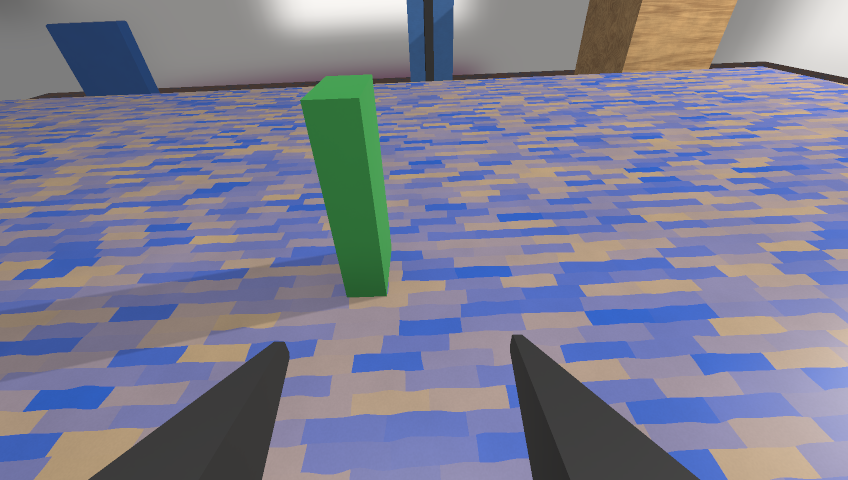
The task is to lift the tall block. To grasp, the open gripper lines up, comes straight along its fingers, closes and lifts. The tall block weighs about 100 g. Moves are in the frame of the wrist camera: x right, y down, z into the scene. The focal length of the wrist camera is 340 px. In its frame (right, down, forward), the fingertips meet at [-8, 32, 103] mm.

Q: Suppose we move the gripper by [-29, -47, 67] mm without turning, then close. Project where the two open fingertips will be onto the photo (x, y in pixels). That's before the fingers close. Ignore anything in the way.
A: [283, 212] and [418, 207]

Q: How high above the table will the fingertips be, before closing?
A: 52 mm

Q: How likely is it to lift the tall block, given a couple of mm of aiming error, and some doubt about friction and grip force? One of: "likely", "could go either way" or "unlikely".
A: likely

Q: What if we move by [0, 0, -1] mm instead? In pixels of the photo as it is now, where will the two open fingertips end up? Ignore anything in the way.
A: [286, 347] and [511, 341]

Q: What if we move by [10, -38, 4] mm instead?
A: [323, 224] and [538, 216]

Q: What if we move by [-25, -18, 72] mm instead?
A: [295, 268] and [426, 263]

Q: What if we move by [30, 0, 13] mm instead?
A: [390, 335] and [590, 329]

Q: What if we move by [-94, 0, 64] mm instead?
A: [149, 306] and [286, 302]

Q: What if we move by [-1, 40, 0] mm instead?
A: [285, 479] and [509, 473]
